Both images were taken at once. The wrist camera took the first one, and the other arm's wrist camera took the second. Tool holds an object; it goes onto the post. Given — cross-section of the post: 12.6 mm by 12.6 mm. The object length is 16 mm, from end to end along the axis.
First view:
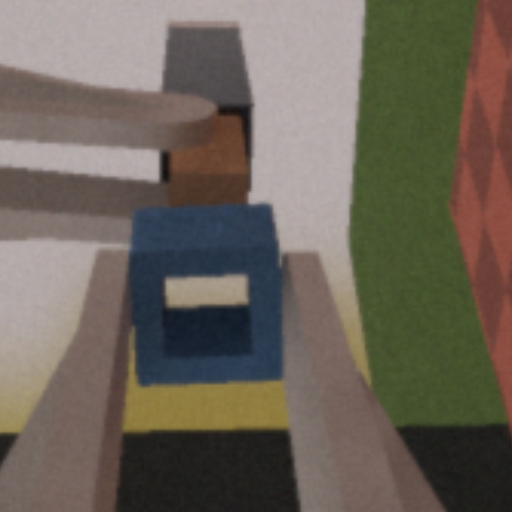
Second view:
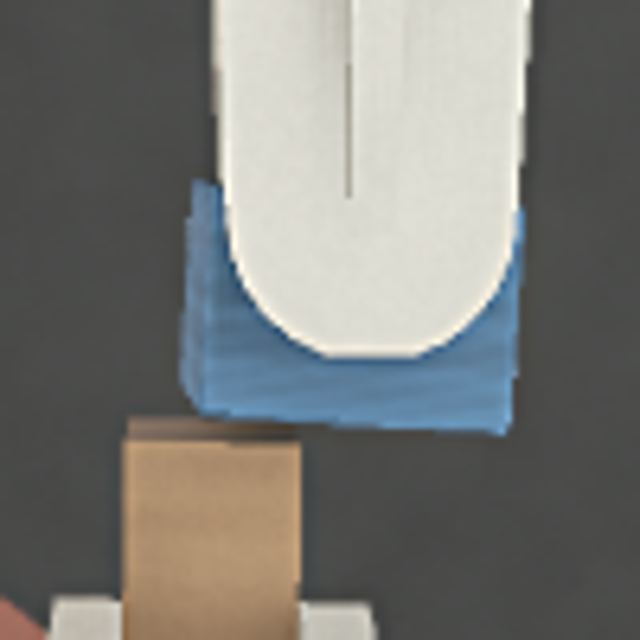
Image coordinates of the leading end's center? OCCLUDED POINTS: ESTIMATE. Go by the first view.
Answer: (205, 268)
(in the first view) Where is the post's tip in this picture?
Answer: (208, 210)
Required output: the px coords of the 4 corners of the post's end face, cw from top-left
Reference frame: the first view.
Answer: (169, 172), (248, 173), (246, 247), (168, 246)
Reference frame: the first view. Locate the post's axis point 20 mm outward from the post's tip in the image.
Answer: (210, 260)
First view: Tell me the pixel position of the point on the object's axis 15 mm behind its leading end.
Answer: (207, 314)
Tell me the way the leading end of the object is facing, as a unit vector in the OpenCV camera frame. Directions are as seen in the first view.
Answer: [0.00, -0.25, 0.97]
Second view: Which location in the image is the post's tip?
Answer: (212, 431)
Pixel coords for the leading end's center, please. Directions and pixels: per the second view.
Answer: (335, 407)
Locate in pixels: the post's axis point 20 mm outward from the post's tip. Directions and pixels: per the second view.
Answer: (217, 161)
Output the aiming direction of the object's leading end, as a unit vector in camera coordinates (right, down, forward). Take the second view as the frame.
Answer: [-0.07, 1.00, 0.01]
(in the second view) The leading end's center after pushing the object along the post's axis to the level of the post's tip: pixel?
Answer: (335, 434)
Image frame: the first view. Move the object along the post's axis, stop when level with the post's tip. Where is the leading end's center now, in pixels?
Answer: (205, 263)
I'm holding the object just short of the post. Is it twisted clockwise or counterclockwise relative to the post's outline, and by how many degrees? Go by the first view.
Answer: Counterclockwise, 4 degrees.
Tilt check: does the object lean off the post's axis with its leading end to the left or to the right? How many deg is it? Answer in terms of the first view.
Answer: 0°
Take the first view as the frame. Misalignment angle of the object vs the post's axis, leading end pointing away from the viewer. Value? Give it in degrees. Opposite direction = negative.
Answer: -3
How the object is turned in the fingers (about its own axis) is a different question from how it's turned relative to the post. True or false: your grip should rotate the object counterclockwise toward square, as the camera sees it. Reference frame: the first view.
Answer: False
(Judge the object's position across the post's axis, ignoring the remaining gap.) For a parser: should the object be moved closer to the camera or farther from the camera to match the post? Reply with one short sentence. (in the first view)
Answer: It should be moved closer to the camera.
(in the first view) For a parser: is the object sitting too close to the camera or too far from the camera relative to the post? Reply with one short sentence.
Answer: It is too far from the camera.
